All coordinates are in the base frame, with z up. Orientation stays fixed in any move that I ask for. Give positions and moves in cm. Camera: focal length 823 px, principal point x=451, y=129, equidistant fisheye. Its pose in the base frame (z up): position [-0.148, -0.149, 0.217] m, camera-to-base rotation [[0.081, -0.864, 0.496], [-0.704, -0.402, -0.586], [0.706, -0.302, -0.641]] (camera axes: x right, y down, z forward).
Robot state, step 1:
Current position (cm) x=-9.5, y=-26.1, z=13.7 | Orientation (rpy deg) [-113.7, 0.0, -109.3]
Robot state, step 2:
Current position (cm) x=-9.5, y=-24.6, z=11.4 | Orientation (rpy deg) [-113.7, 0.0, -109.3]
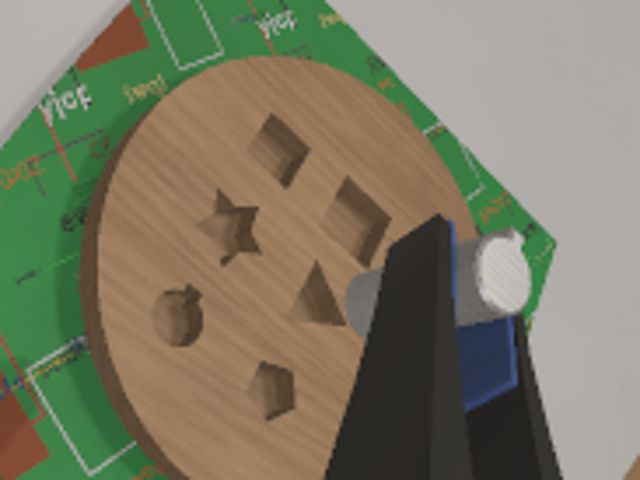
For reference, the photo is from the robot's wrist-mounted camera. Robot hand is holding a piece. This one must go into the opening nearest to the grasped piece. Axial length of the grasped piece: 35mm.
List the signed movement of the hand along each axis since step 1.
x=0.0, y=1.5, z=-2.3

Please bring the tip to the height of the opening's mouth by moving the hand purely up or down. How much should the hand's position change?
x=0.0, y=0.0, z=-7.3

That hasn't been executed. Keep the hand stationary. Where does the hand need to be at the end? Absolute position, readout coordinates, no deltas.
x=-9.5, y=-24.6, z=11.4
